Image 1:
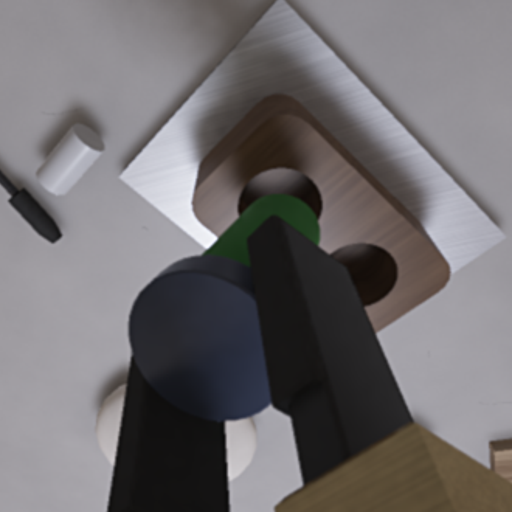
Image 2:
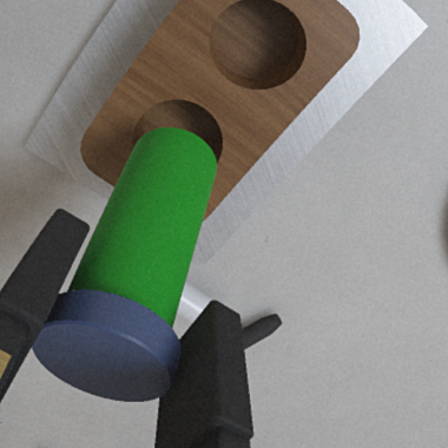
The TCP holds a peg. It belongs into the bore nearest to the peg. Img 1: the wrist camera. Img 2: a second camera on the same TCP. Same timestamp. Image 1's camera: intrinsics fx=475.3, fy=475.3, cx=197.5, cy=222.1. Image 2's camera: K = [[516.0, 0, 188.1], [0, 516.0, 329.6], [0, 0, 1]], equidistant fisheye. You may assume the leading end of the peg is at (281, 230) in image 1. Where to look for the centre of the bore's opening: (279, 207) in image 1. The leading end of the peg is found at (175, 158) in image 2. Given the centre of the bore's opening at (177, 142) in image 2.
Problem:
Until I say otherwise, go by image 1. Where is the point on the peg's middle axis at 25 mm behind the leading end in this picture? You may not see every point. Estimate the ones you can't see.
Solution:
(262, 258)

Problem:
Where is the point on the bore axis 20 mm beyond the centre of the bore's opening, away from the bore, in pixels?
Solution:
(284, 236)

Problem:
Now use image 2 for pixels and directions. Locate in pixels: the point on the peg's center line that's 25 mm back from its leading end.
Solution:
(154, 215)

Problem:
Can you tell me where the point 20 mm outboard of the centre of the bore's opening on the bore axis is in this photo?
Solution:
(170, 163)

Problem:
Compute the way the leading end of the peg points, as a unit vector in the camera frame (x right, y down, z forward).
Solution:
[0.21, -0.81, 0.55]

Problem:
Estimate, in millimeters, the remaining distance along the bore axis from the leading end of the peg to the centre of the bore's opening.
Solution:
15 mm

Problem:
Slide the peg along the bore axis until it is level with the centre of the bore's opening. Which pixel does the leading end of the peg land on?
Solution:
(180, 144)

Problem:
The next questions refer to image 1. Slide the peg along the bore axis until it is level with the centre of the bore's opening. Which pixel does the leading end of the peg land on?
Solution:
(277, 209)

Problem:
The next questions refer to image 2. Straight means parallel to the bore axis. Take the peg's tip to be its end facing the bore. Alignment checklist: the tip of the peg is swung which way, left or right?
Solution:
right

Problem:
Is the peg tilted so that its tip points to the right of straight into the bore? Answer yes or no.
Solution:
yes

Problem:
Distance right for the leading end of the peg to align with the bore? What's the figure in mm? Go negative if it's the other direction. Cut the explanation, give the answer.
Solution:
-1

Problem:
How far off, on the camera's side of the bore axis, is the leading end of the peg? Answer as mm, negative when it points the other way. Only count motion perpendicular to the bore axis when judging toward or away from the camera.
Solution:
0

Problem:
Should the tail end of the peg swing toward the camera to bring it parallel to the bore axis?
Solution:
yes

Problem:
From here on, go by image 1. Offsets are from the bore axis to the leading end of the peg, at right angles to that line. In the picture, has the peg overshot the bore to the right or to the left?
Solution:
It has overshot to the left.

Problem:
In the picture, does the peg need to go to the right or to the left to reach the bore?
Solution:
It needs to go to the right.
